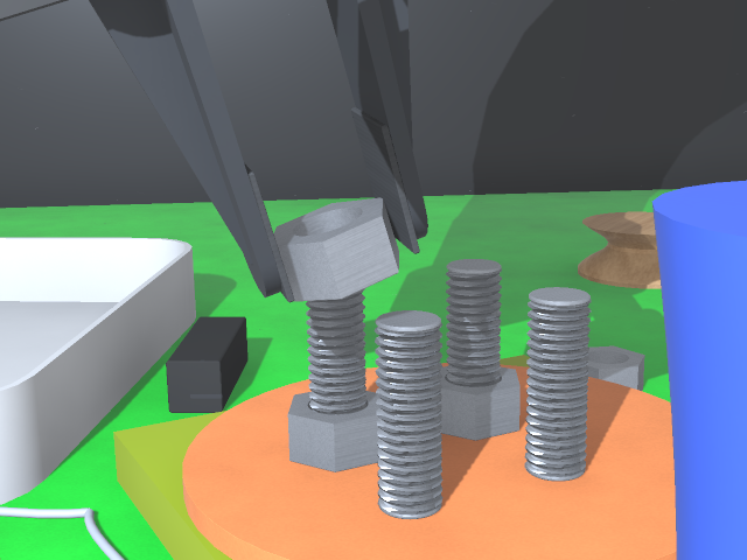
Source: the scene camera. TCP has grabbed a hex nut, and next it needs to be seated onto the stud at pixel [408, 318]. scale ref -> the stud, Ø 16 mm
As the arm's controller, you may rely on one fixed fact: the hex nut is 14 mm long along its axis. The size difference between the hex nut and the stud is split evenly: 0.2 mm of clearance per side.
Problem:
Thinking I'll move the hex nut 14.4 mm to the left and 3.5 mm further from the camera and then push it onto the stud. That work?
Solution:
No. That move goes the wrong way. Tilt the hex nut's back end 15.3 degrees to the right and 5.7 degrees further from the camera, pivoting on its leading end. Move the hex nut 14.4 mm to the right and 3.5 mm further from the camera. Then push it straight on.
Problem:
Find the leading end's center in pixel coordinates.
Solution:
[344, 276]
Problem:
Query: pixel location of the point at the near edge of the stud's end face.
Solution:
[409, 327]
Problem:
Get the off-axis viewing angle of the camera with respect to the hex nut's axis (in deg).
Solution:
71.9 degrees
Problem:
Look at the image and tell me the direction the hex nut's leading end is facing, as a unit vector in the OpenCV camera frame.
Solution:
[0.28, 0.91, 0.32]
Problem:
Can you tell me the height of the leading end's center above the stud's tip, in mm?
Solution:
11.1 mm
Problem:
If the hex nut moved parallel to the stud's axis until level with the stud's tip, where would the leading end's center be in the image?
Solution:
[346, 323]
